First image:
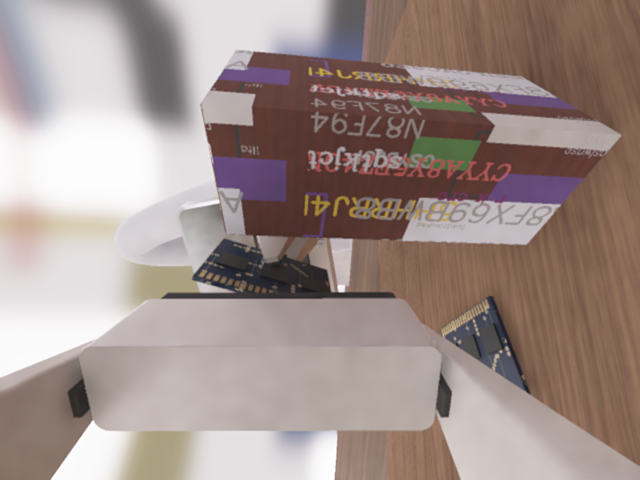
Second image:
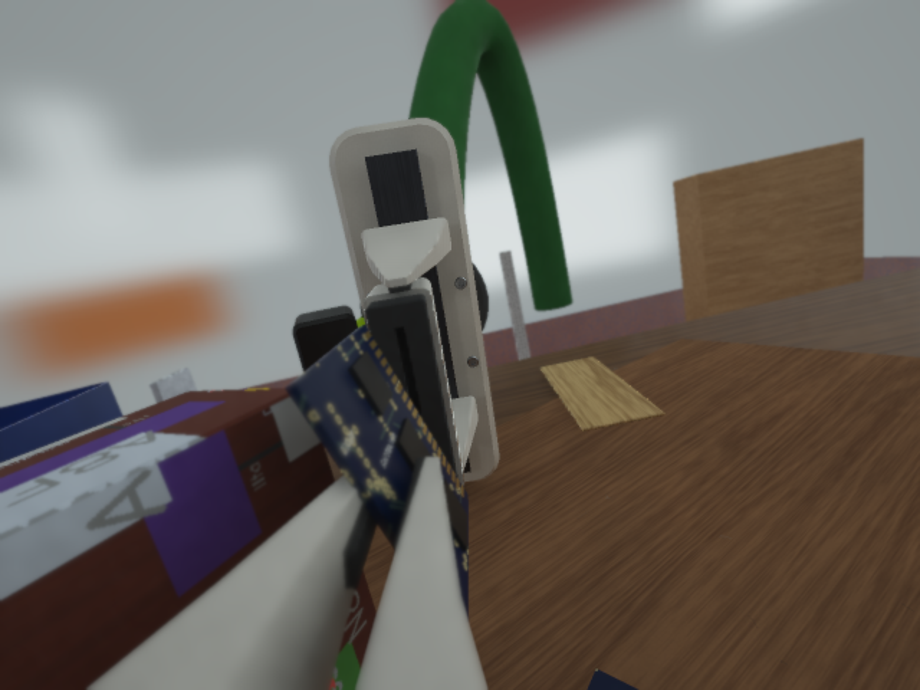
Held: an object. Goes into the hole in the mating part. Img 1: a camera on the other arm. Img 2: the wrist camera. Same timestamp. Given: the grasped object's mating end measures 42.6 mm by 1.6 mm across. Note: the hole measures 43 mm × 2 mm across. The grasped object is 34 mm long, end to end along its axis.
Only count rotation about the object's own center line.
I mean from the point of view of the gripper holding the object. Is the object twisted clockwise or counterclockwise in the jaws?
counterclockwise

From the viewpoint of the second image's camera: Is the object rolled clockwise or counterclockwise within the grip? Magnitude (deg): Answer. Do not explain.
counterclockwise, 29.4 deg
